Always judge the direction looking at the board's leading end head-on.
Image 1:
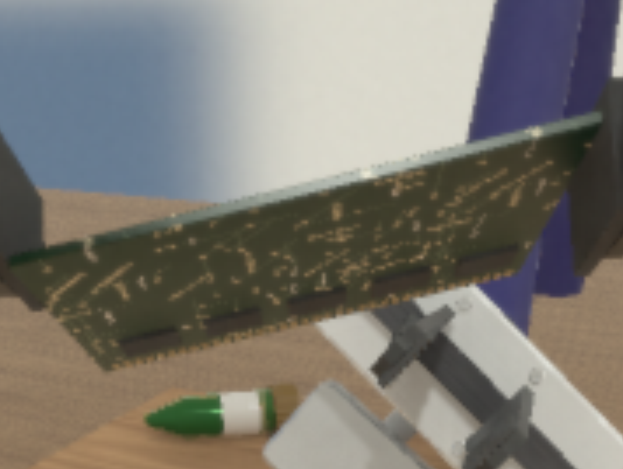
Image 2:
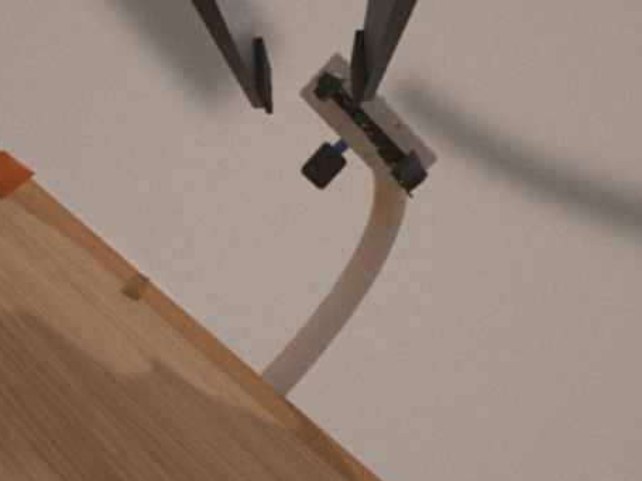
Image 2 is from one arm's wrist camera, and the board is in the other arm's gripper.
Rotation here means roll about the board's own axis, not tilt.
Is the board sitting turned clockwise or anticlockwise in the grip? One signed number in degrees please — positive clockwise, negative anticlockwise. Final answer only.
10

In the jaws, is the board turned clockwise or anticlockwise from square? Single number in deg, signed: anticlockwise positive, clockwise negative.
-10
